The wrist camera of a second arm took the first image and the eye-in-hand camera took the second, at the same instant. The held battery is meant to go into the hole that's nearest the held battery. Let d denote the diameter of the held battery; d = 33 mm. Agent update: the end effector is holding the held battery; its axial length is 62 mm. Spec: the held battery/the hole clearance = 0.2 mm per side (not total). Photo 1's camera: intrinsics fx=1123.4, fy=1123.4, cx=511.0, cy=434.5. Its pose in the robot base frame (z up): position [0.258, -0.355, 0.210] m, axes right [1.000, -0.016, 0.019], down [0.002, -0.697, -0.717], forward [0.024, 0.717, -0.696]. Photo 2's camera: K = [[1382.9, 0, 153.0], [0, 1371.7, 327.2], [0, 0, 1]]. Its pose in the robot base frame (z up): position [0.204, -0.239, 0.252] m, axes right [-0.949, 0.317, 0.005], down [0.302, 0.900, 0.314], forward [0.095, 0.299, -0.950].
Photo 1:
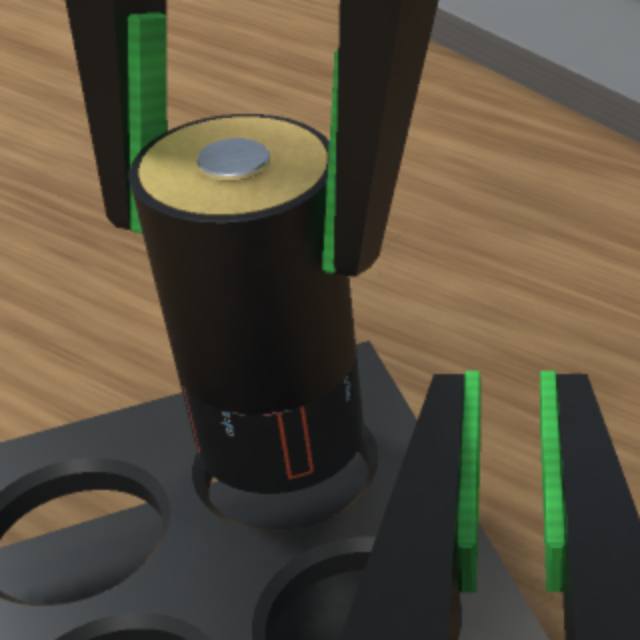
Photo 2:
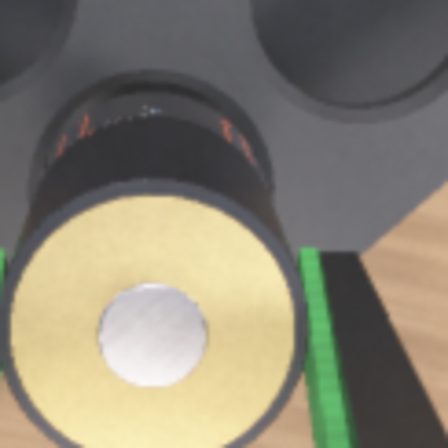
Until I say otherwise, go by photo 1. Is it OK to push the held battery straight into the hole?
Yes. It's lined up and straight, so push it straight in.
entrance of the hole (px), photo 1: (286, 461)
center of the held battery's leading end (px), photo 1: (280, 434)
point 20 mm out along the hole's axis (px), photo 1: (273, 388)
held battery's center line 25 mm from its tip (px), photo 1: (264, 336)
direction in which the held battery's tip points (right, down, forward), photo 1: [-0.02, 0.71, 0.70]
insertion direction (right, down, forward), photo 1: [-0.02, 0.72, 0.70]
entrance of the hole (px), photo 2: (151, 192)
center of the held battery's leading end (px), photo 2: (151, 203)
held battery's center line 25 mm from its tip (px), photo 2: (152, 246)
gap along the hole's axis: 7.8 mm
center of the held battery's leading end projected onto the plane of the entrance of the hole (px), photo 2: (151, 192)
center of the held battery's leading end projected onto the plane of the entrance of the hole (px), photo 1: (285, 461)
